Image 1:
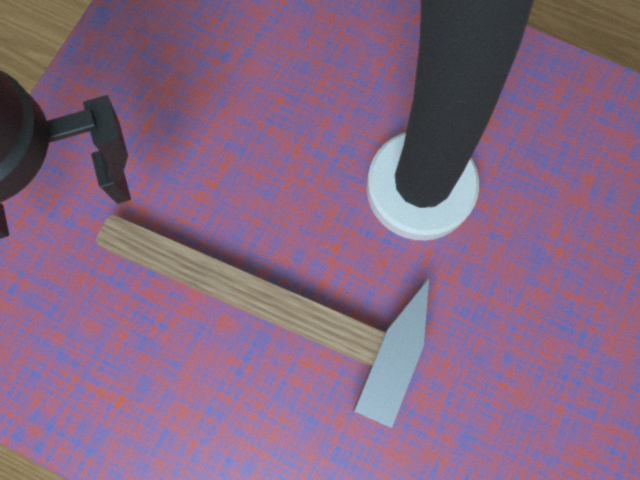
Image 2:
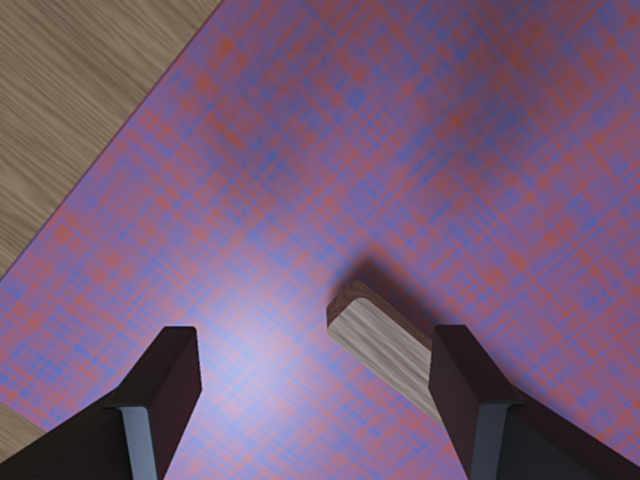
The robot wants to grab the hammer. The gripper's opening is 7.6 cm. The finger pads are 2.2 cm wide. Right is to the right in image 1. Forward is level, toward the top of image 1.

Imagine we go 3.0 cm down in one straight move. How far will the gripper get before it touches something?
All the way
